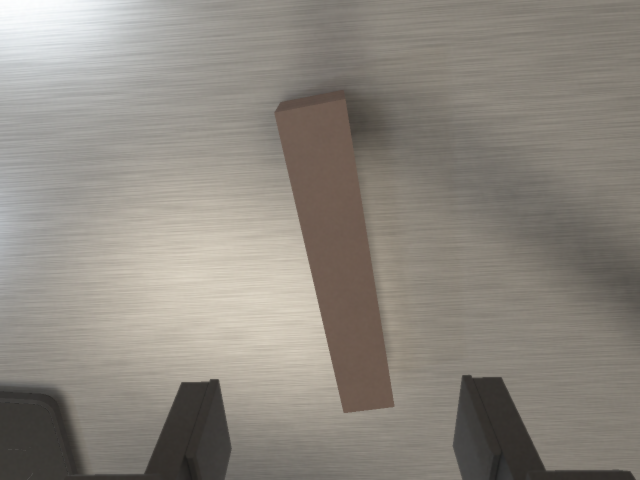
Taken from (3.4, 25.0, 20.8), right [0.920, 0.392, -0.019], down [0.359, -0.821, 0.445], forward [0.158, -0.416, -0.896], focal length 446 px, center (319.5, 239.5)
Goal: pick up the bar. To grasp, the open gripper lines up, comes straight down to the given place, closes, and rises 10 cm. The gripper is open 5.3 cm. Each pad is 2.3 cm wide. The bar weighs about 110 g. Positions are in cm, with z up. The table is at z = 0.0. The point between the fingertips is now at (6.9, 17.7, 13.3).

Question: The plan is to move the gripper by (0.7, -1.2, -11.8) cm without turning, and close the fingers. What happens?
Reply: It's held firmly, and lifts cleanly.

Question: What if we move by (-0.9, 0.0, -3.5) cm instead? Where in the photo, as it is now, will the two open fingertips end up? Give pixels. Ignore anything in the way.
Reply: (221, 313) and (399, 309)

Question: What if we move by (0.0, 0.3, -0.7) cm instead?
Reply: (234, 382) and (453, 379)

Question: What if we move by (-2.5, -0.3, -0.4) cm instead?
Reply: (124, 377) and (351, 373)
